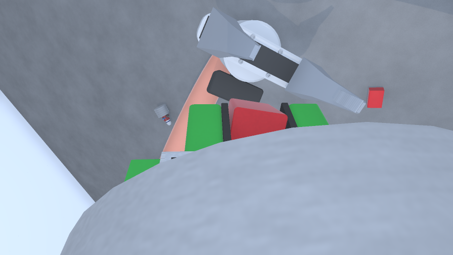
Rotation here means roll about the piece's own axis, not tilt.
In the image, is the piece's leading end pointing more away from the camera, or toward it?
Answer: Away
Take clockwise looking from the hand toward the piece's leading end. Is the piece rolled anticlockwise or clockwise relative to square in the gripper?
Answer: Clockwise
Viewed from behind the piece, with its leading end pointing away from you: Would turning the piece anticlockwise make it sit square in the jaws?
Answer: Yes
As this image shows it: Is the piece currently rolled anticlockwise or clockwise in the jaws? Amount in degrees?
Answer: 9° clockwise
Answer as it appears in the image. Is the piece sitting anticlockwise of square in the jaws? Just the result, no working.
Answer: No
